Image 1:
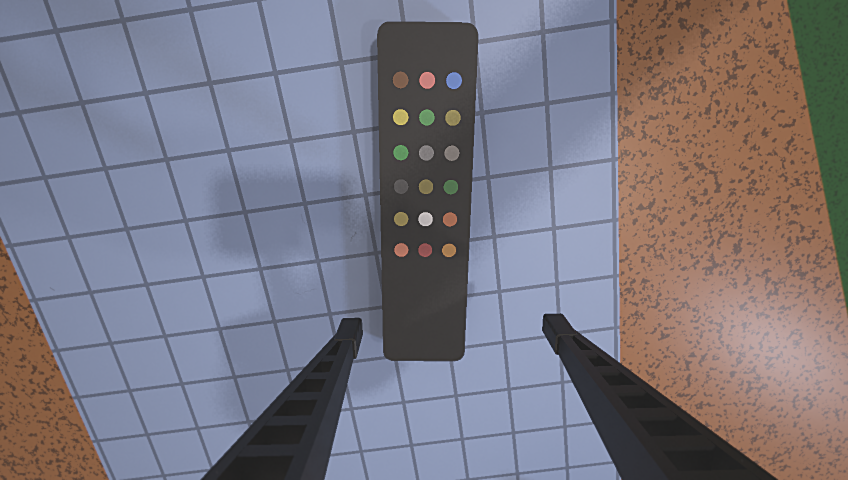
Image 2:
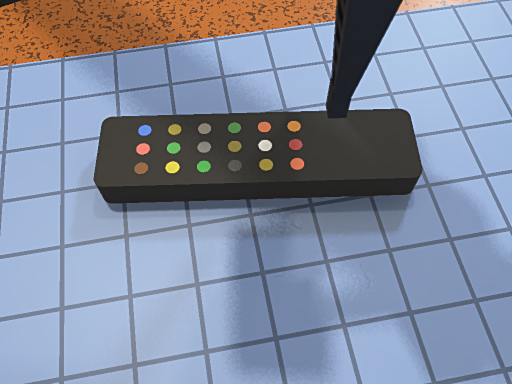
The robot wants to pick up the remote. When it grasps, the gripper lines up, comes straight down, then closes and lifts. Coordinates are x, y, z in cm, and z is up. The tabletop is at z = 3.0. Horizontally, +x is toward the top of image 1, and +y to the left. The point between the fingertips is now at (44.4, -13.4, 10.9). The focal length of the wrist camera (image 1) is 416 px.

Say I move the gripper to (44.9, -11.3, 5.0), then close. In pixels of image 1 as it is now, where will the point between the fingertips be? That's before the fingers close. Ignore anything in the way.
(400, 258)

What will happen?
The fingers miss it, and close on air.
